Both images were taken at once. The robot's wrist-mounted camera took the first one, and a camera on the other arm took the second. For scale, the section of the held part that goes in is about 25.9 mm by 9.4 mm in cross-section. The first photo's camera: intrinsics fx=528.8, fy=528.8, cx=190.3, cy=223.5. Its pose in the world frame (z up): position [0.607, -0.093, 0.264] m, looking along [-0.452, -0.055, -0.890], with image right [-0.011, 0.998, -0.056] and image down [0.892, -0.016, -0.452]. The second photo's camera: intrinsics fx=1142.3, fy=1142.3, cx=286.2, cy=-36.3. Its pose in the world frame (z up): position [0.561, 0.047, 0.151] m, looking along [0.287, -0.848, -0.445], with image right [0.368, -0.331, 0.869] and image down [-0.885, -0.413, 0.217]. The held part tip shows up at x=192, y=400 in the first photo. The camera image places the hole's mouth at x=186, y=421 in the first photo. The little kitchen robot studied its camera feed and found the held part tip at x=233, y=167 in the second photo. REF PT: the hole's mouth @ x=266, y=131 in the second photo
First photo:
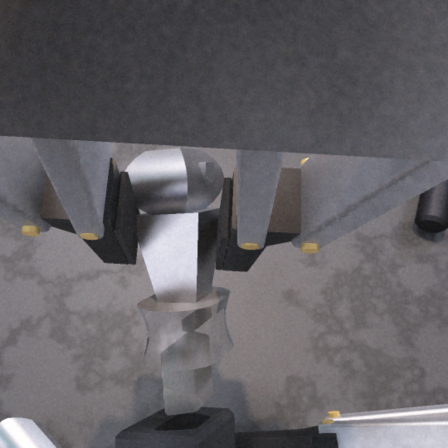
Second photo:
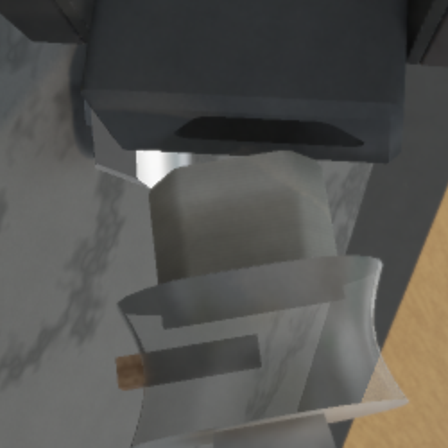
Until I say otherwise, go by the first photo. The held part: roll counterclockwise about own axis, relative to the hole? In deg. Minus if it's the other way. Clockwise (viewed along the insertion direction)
-4

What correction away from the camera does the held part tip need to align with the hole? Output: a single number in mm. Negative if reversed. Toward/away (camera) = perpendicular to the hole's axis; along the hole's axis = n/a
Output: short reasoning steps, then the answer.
The first photo: tip at x=192, y=400, hole at x=186, y=421
The second photo: tip at x=233, y=167, hole at x=266, y=131
Let g be the gap along the axis, d the offset away from the first photo's camera, and s the offset to the right in the first photo
s ≈ 2.3 mm
In the first photo it looks 6.5 mm out along the axis: 0.98 g + 0.21 d = 6.5
In the second photo it looks -4.3 mm across the axis (right is positive): -0.91 d - 0.42 s = -4.3
Solving: g = 5.8 mm, d = 3.7 mm
So: -3.7

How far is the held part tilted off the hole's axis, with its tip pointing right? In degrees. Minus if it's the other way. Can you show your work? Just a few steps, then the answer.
Tip at x=192, y=400
50 mm back along its center line: x=181, y=254
If it were straight, that would be at x=191, y=253
The difference has a component of 9.7 px left
At about 2.93 px/mm, that's 9.7 / 2.93 = 3.3 mm
Its rear end leans asin(3.3 / 50) = 4° that way, so its tip points right
So: 4

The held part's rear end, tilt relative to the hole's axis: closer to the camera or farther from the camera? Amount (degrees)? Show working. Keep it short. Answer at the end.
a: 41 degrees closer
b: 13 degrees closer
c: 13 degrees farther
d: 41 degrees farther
If it were straight, the held part would be seen about 80° from end-on
It's seen about 67° from end-on
Its rear end leans 80 - 67 = 13° closer to the camera, so its tip points farther from the camera
So: b
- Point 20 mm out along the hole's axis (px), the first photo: x=185, y=359
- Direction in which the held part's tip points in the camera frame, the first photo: [0.07, 0.99, 0.08]
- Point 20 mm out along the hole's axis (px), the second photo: x=254, y=269
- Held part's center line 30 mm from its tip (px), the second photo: x=264, y=383
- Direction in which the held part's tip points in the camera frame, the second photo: [-0.16, -0.89, 0.43]
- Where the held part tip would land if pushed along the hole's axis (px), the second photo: x=236, y=127
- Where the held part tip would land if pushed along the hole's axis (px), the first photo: x=192, y=418
